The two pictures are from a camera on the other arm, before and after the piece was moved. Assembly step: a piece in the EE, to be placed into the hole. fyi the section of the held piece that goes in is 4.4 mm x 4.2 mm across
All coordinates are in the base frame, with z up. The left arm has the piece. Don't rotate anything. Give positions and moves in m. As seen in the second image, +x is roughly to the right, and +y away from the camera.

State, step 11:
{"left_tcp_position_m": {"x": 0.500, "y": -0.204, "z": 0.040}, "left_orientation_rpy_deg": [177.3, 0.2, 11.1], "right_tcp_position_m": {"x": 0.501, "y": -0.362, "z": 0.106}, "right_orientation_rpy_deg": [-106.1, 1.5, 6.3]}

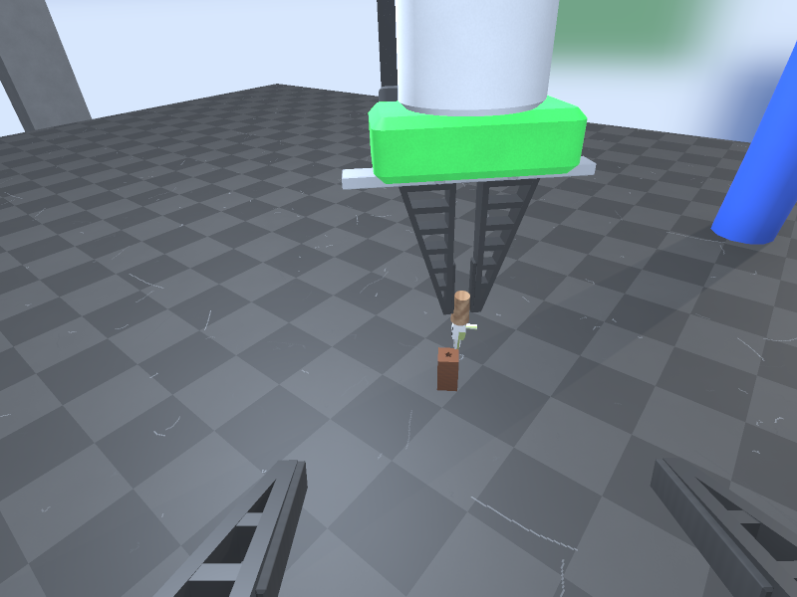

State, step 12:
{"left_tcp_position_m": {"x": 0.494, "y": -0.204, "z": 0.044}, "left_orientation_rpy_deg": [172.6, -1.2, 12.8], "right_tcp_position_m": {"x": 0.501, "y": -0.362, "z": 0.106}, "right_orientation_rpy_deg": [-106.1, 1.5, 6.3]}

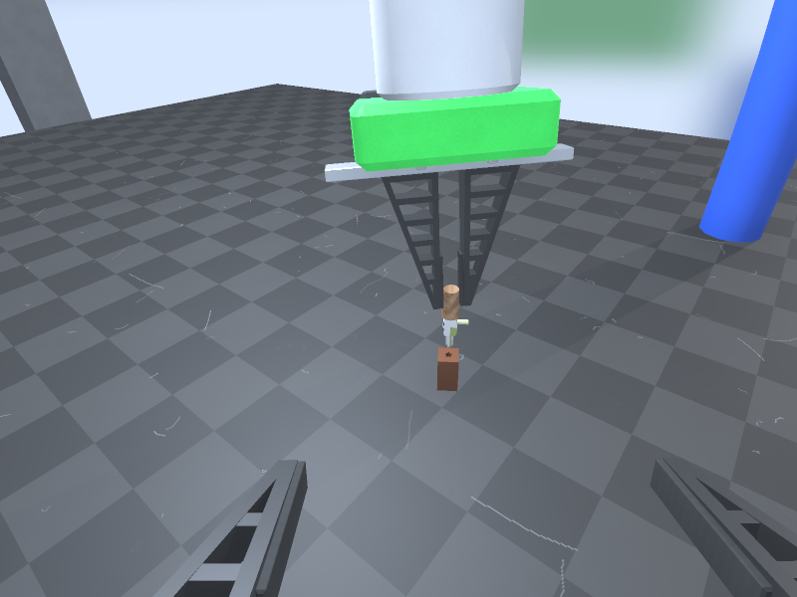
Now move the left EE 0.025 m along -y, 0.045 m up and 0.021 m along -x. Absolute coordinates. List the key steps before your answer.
Now at {"x": 0.494, "y": -0.204, "z": 0.044}
Move by {"x": -0.021, "y": -0.025, "z": 0.045}
x: 0.494 - 0.021 = 0.473
y: -0.204 - 0.025 = -0.229
z: 0.044 + 0.045 = 0.089
Final answer: {"x": 0.473, "y": -0.229, "z": 0.089}
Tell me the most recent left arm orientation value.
[172.6, -1.2, 12.8]
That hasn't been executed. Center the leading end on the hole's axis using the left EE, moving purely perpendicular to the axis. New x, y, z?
{"x": 0.494, "y": -0.204, "z": 0.044}
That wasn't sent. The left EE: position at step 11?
{"x": 0.500, "y": -0.204, "z": 0.040}
